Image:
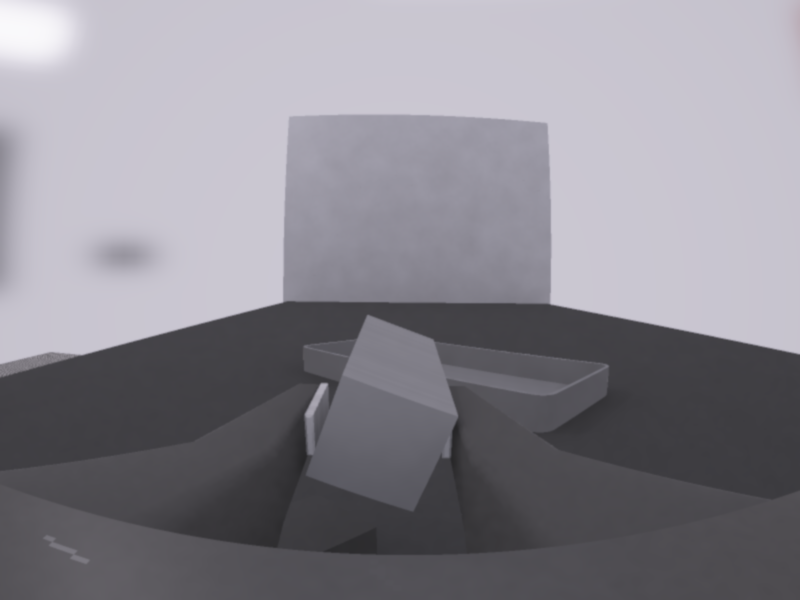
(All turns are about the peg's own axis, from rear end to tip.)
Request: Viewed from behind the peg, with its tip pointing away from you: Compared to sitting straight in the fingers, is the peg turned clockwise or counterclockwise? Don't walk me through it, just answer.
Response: clockwise
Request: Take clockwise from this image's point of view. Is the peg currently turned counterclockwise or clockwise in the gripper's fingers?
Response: clockwise
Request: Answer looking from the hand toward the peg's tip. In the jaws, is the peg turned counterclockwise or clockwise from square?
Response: clockwise
